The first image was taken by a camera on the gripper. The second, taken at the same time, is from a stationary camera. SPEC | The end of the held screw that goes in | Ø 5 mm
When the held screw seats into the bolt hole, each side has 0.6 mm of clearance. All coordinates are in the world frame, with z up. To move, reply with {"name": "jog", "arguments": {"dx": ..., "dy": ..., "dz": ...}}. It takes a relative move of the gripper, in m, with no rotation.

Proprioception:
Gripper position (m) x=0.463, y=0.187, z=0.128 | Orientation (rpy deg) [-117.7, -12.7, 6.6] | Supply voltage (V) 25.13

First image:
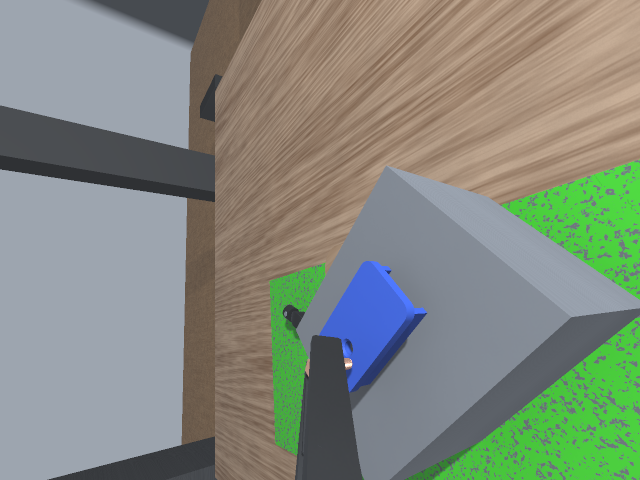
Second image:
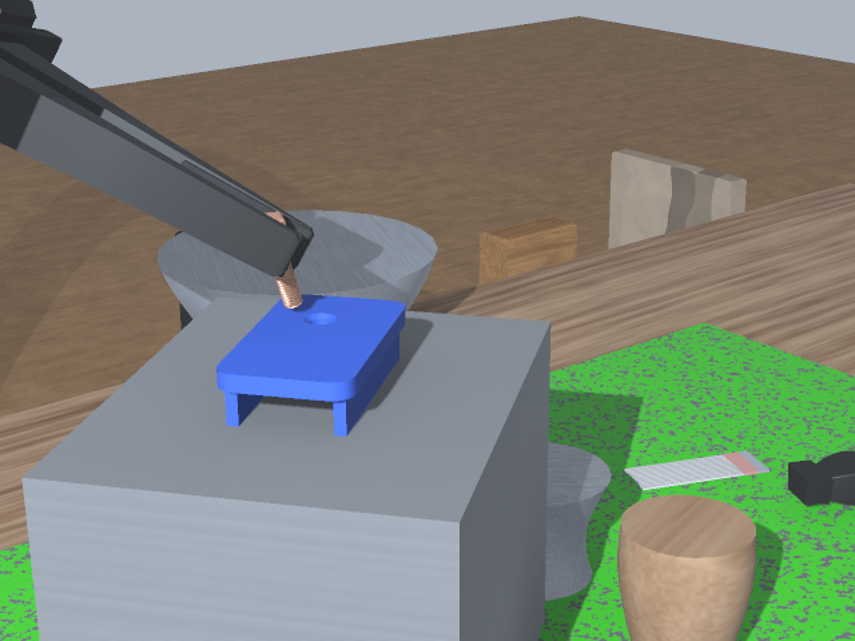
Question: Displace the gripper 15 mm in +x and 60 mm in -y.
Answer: {"name": "jog", "arguments": {"dx": 0.015, "dy": -0.060, "dz": 0.000}}
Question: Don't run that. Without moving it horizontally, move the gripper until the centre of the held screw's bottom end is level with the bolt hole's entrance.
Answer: {"name": "jog", "arguments": {"dx": 0.000, "dy": 0.000, "dz": -0.003}}
